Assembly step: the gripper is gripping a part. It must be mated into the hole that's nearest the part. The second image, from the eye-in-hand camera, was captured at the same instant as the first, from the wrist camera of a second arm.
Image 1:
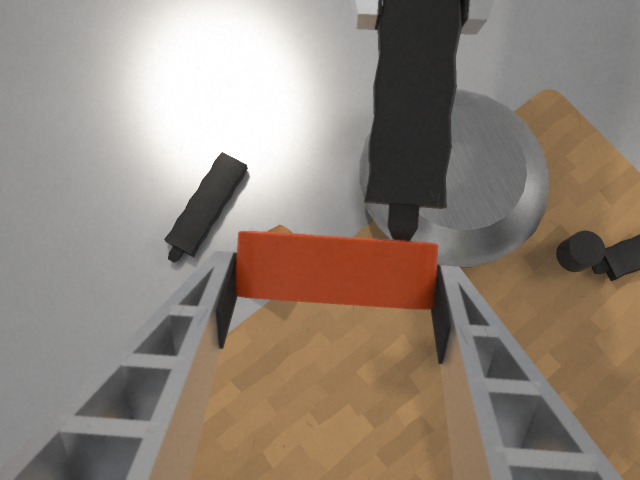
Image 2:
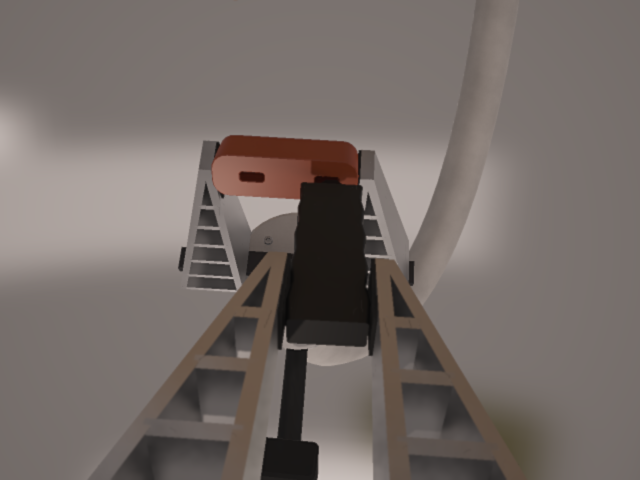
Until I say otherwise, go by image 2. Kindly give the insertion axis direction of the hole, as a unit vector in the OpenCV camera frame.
[0.05, -0.57, 0.82]
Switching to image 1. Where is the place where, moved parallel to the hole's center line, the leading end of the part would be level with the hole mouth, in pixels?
(401, 241)
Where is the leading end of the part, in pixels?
(401, 240)
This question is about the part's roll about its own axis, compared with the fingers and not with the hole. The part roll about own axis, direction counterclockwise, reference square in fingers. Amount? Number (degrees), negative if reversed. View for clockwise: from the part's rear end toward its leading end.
0
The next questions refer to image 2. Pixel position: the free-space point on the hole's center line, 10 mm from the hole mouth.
(325, 196)
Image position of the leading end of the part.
(331, 181)
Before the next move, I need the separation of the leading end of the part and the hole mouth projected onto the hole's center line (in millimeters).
0
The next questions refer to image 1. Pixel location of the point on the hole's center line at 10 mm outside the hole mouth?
(397, 201)
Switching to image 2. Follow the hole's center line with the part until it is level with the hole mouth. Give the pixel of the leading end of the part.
(331, 181)
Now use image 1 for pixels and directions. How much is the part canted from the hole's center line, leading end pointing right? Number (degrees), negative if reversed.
-1
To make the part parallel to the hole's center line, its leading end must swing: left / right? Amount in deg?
1° right
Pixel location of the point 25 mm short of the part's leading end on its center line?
(409, 142)
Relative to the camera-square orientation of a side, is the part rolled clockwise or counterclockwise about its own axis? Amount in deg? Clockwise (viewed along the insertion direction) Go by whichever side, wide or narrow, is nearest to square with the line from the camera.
6° counterclockwise
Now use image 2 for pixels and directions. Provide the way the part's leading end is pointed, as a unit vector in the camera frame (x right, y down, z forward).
[0.03, -0.54, 0.84]
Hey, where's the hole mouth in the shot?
(326, 181)
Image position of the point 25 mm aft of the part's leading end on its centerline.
(330, 219)
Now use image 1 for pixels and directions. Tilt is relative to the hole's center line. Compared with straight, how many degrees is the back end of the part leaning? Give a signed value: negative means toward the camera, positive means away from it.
+2°
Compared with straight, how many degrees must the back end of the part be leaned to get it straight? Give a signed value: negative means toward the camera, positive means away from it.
-2°
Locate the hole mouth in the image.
(394, 240)
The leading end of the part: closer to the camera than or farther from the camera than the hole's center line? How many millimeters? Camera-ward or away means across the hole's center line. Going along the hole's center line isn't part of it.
0 mm
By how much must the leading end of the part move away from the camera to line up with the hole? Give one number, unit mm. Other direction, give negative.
0
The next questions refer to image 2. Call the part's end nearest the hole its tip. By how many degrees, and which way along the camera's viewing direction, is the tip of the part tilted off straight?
2° away from the camera
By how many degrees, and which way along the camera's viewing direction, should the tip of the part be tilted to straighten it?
2° toward the camera
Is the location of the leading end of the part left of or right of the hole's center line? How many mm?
2 mm right
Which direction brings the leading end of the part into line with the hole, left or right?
left
